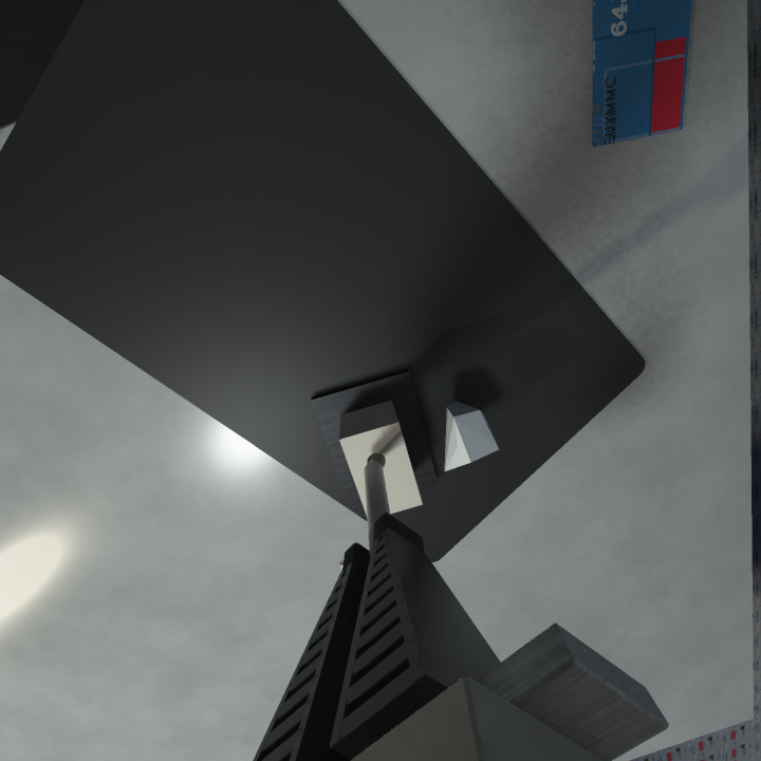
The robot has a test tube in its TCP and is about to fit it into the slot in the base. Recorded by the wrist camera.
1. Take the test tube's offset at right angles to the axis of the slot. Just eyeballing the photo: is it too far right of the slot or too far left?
It's too far left.

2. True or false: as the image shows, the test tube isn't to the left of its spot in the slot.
False

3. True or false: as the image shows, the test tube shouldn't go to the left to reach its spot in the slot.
True

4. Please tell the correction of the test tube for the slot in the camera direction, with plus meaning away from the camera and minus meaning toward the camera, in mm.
+2 mm

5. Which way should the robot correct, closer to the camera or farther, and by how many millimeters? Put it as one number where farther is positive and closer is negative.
+2 mm

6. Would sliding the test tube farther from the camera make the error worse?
No
